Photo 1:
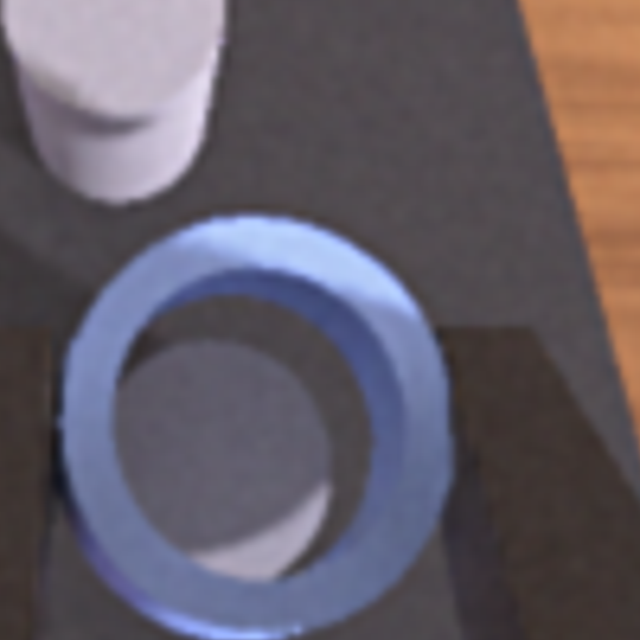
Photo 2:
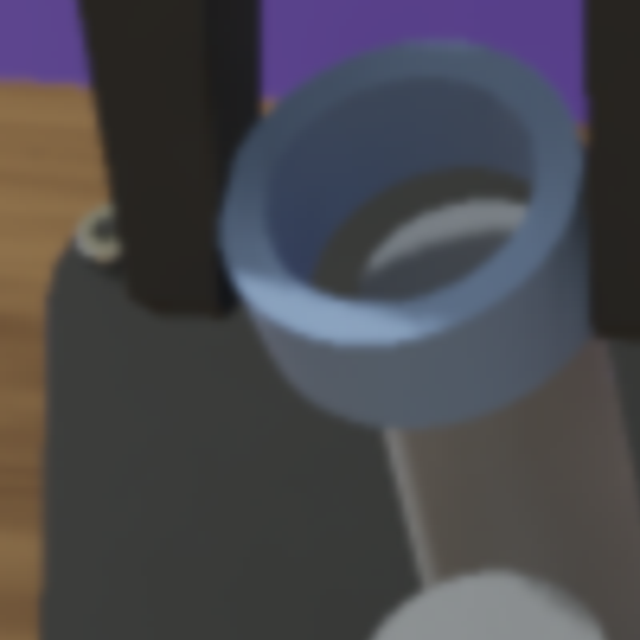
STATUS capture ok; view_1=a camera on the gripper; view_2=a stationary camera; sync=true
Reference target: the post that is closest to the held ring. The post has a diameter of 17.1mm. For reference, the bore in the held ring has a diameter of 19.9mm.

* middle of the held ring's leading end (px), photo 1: (234, 437)
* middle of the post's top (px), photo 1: (212, 464)
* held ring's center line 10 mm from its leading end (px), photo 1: (256, 421)
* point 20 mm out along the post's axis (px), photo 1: (222, 459)
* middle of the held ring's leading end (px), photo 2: (442, 278)
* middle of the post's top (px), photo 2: (474, 292)
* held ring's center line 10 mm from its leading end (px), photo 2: (405, 200)
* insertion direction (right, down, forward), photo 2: [0.00, 0.65, 0.76]
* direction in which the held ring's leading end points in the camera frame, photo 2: [0.11, 0.59, 0.80]
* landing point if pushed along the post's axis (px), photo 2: (449, 309)
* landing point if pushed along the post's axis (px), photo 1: (232, 439)
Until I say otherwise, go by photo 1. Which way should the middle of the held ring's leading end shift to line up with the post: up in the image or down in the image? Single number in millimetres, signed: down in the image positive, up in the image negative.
2
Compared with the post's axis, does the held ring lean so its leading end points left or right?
left
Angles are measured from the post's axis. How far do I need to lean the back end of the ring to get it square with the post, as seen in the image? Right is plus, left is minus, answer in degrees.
-6°
